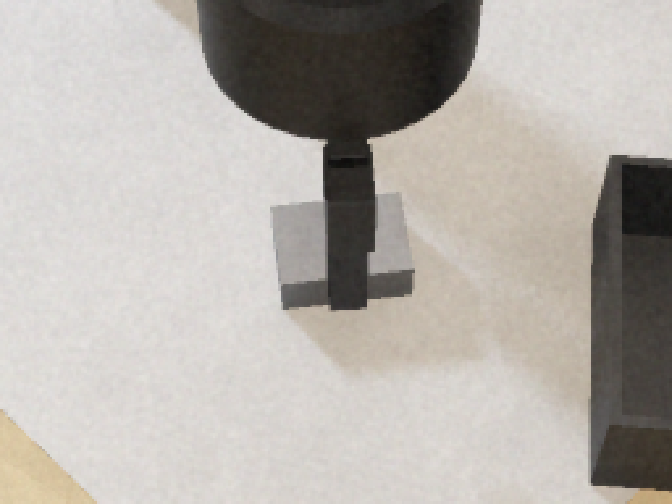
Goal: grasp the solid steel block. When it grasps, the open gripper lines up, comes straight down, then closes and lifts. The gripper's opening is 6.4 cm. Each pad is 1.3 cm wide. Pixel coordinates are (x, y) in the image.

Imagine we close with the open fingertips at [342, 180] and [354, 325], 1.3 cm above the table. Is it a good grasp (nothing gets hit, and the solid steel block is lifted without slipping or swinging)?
Yes
